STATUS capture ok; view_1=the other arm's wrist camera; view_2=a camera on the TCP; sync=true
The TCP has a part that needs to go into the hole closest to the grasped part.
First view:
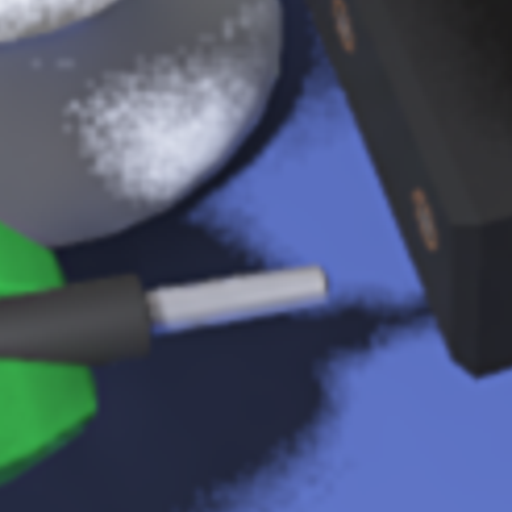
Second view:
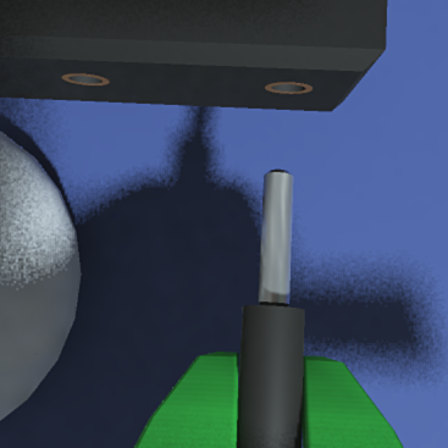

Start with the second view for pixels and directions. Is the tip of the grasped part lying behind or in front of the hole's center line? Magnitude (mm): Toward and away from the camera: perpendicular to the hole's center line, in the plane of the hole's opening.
6.4 mm behind
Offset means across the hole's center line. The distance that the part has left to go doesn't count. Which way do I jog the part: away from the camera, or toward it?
toward
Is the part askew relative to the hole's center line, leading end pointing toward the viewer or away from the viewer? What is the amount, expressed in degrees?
11° away
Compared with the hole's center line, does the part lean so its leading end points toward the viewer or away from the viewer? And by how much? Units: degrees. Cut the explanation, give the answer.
11° away
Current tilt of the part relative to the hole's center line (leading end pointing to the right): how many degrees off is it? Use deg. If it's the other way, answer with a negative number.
0
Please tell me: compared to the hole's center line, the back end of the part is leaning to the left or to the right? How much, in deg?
0°
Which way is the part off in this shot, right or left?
It's off to the left.
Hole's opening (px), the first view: (425, 220)
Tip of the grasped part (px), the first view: (325, 283)
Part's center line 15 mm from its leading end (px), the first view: (172, 310)
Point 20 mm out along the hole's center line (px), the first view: (219, 279)
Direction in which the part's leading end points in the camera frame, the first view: [0.92, -0.14, 0.36]
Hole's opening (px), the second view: (288, 88)
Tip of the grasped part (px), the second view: (278, 172)
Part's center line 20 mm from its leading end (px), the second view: (272, 324)
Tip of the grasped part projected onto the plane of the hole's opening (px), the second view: (282, 98)
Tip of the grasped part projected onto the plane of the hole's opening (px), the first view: (424, 254)
